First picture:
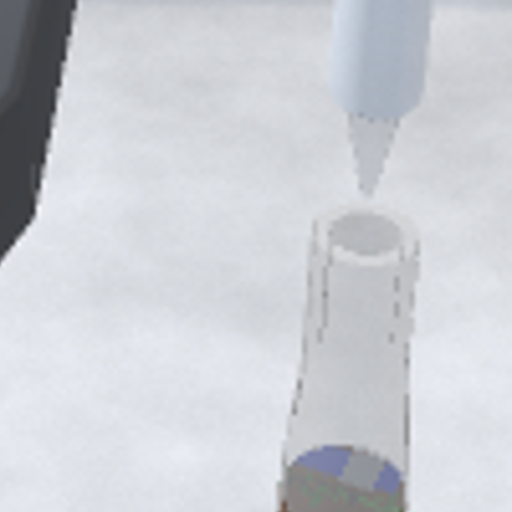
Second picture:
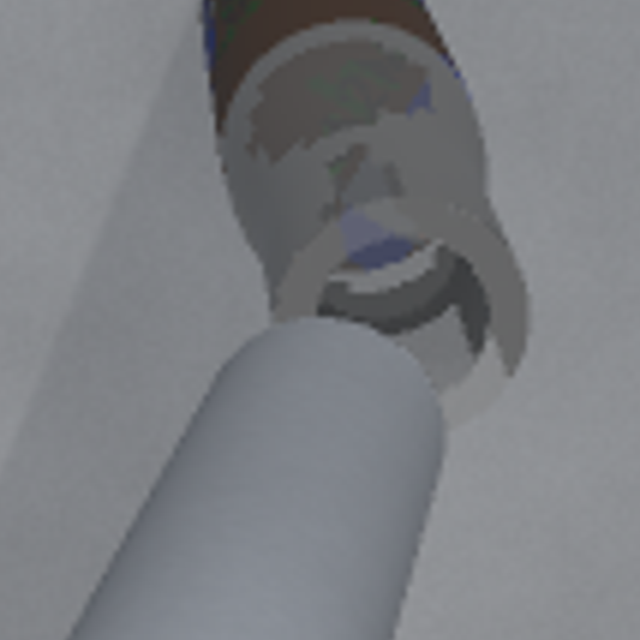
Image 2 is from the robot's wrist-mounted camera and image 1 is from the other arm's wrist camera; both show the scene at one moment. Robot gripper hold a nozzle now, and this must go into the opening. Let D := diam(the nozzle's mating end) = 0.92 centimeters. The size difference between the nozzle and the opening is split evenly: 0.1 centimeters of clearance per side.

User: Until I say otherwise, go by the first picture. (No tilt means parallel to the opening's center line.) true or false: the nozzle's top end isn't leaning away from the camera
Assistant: true

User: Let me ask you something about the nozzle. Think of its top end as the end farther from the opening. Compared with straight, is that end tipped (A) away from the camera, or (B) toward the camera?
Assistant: B

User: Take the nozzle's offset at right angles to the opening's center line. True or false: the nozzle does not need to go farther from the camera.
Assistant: False

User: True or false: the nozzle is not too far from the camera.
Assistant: True
